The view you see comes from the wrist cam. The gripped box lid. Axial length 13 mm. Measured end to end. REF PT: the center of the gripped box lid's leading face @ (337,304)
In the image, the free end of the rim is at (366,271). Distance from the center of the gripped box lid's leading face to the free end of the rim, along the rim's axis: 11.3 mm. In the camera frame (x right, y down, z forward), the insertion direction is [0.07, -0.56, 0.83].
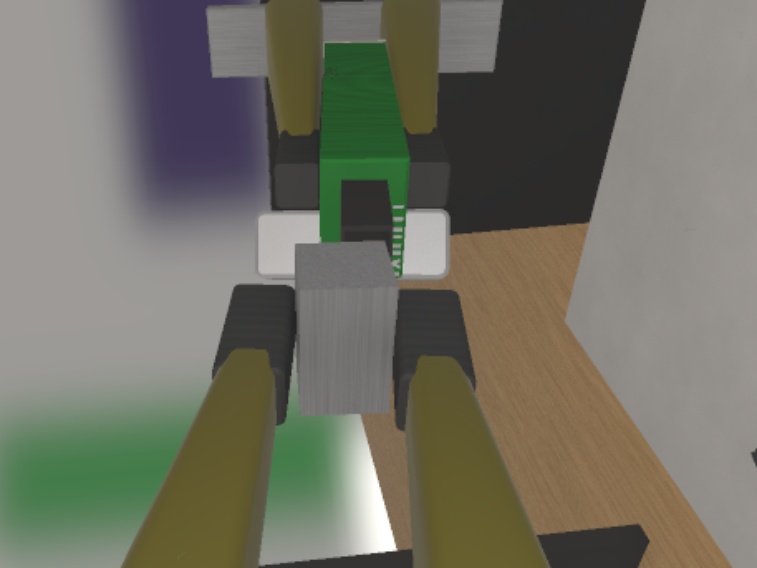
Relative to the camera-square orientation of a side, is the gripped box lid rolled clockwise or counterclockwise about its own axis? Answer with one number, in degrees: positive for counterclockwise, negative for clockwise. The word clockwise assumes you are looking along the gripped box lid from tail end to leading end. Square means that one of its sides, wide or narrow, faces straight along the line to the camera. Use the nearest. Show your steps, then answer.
Across its leading end, its midline runs from (295,305) to (380,302)
Square to the camera, that would run from (295,311) to (380,297)
So it's rolled about 9° clockwise
Answer: -9

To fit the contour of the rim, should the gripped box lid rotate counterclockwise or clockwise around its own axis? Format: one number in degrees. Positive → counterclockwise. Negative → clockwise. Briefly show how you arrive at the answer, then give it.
Across its leading end, its midline runs from (295,305) to (380,302)
Matched to the rim, that would run from (295,306) to (380,302)
So it's rolled about 1° clockwise
Answer: 1

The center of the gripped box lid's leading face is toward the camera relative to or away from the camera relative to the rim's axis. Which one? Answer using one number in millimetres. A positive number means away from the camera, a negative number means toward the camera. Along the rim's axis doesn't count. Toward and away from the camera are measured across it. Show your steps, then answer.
Leading end at (337,304), rim at (366,271)
Gap along the axis ≈ 11.3 mm
Pushed straight on, it lands at (337,265)
Its miss has a component of 7.3 px toward the camera
Scale that way ≈ 5.16 px/mm
Offset = 7.3 / 5.16 = 1.4 mm
Answer: -1.4

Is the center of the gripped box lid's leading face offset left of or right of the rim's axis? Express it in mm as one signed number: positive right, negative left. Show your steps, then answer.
Leading end at (337,304), rim at (366,271)
Gap along the axis ≈ 11.3 mm
Pushed straight on, it lands at (337,265)
Its miss has a component of 28.2 px left
Scale that way ≈ 6.09 px/mm
Offset = 28.2 / 6.09 = 4.6 mm
Answer: -4.6

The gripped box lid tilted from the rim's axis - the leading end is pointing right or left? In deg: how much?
Left, 5 degrees
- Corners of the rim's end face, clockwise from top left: (341,225), (393,225), (388,314), (340,314)
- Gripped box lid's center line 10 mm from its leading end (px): (344,344)
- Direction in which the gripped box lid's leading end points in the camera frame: [-0.02, -0.56, 0.83]
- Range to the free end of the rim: 12.1 cm
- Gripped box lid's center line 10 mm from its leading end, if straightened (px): (337,344)
